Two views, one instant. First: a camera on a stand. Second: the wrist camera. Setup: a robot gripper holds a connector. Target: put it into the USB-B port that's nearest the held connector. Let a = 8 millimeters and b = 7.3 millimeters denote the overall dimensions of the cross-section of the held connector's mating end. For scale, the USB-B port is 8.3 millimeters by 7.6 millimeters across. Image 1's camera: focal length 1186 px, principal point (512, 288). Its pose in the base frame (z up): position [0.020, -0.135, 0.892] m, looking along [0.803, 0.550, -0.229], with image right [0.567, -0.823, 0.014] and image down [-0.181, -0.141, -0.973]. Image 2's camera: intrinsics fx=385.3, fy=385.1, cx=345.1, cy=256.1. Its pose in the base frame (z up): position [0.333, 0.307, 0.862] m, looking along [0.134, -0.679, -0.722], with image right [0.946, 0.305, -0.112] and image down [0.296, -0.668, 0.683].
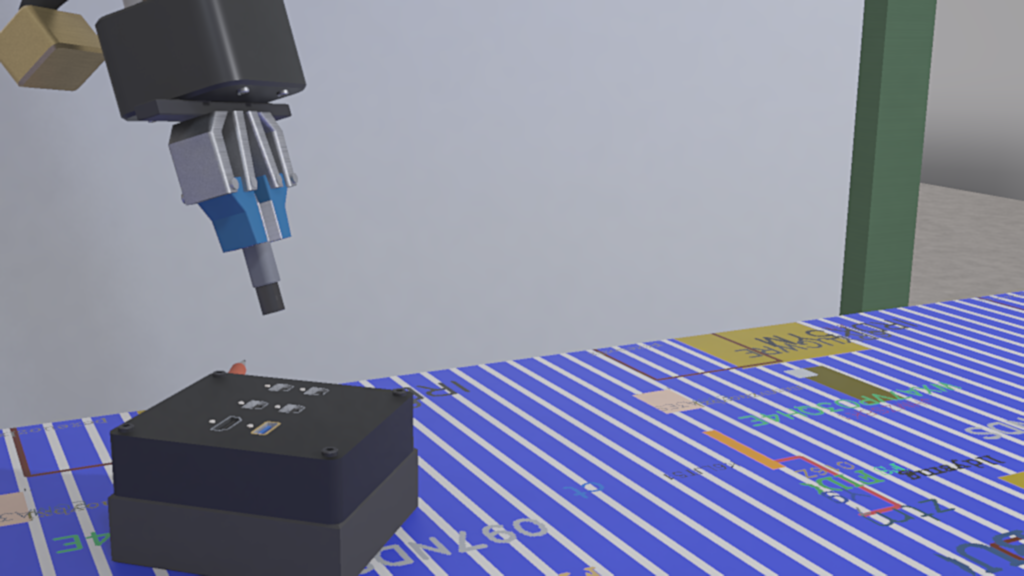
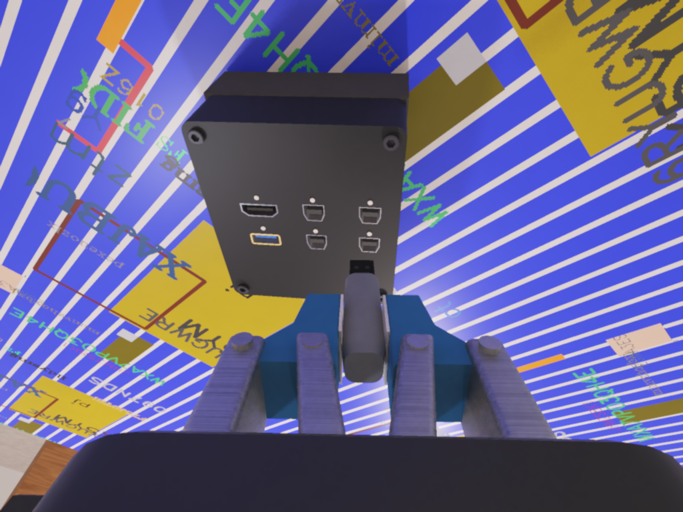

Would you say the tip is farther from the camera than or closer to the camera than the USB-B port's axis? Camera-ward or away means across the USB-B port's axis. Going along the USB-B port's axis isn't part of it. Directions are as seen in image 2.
closer
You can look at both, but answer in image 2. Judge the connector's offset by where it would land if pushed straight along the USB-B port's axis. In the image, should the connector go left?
No
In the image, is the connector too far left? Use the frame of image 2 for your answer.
Yes
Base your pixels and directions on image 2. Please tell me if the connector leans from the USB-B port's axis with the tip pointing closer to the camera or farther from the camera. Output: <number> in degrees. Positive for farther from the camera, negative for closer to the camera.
18
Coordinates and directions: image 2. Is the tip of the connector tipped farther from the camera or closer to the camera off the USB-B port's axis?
farther
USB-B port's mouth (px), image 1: (281, 387)
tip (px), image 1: (274, 312)
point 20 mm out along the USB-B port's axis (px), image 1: (280, 342)
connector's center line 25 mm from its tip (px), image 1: (258, 254)
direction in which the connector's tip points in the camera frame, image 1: [0.26, 0.96, 0.06]
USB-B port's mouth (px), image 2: (369, 215)
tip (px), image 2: (361, 269)
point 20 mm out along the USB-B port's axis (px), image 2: (366, 248)
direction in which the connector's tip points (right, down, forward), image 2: [0.03, -0.43, 0.90]
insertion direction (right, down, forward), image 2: [0.11, -0.68, 0.72]
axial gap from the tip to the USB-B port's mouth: 33 mm
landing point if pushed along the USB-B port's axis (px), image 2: (368, 212)
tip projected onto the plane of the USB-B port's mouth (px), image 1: (277, 388)
